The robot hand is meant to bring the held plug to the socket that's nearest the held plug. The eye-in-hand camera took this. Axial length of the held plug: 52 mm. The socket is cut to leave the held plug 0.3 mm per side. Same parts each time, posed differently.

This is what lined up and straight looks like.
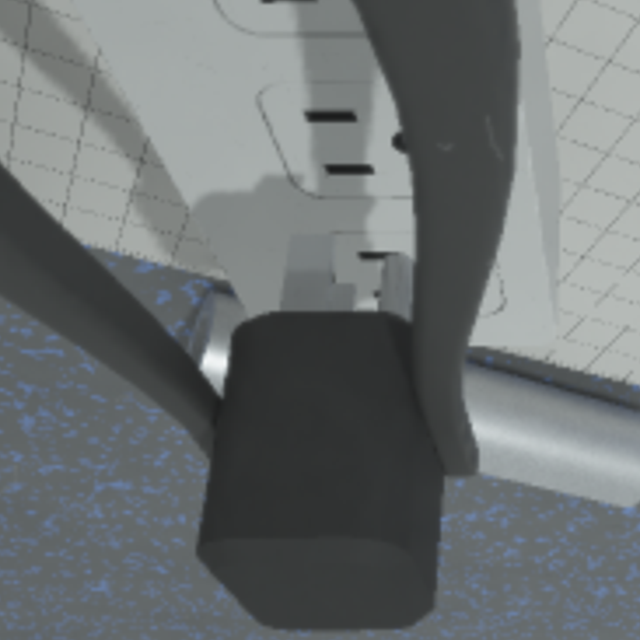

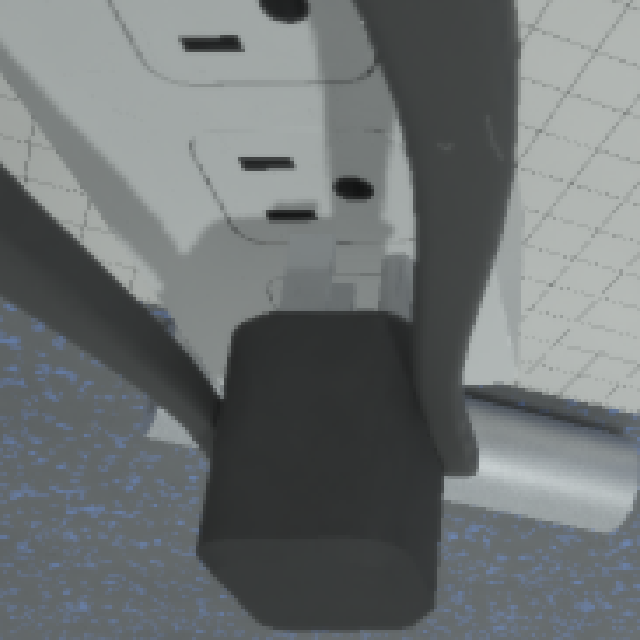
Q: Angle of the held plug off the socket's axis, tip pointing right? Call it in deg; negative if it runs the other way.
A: 1
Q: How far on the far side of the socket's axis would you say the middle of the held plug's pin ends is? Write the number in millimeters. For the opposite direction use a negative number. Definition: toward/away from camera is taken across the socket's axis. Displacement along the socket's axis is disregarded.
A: 0.4
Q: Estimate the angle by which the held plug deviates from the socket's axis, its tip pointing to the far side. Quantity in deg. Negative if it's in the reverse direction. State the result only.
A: 1
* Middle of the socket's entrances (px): (314, 190)
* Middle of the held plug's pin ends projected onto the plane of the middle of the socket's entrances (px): (366, 200)

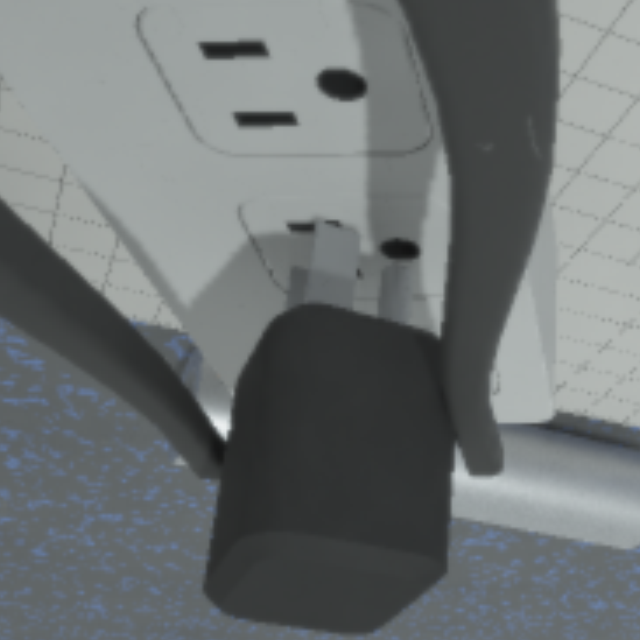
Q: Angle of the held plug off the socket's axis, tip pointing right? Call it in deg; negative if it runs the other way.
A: 1
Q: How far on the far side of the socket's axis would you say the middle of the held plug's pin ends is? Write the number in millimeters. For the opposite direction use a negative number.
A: 0.0
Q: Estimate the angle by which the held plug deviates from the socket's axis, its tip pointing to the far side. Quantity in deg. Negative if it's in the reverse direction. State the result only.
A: 2
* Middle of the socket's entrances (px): (360, 250)
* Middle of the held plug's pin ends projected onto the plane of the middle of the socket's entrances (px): (360, 250)
